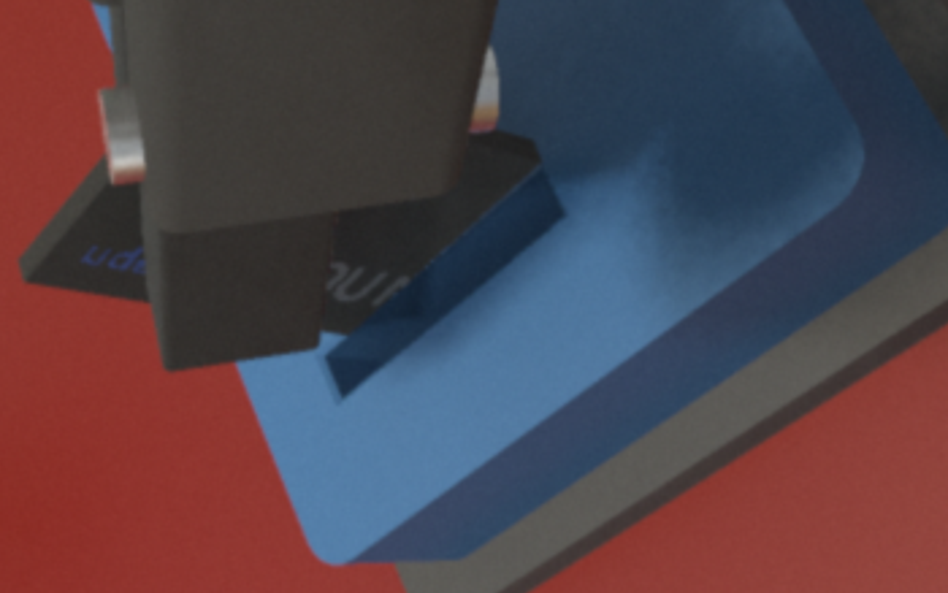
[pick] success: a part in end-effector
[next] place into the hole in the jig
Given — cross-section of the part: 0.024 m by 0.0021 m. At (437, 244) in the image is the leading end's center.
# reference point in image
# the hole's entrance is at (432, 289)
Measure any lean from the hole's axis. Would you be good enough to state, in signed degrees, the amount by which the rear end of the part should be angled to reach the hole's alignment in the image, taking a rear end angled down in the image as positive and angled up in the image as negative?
+2°
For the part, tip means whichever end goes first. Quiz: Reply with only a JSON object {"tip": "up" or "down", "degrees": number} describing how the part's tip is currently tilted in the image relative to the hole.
{"tip": "down", "degrees": 2}
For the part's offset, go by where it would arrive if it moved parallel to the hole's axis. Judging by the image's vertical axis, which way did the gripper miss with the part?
Up
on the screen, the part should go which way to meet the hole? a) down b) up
a
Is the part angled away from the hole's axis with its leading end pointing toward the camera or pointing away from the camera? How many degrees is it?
7° toward
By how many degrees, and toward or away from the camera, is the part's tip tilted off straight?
7 degrees, toward the camera.
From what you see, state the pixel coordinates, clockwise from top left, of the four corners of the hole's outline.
(319, 355), (537, 167), (561, 213), (338, 399)
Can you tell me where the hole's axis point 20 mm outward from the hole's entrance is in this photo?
(254, 265)
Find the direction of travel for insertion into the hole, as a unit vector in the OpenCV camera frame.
[0.73, 0.00, 0.68]
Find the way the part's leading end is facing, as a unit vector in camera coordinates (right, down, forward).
[0.80, 0.06, 0.60]
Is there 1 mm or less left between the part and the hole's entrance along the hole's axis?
yes
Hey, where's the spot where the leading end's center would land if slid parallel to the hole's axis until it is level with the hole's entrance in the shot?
(444, 245)
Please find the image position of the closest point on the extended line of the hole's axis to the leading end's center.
(424, 288)
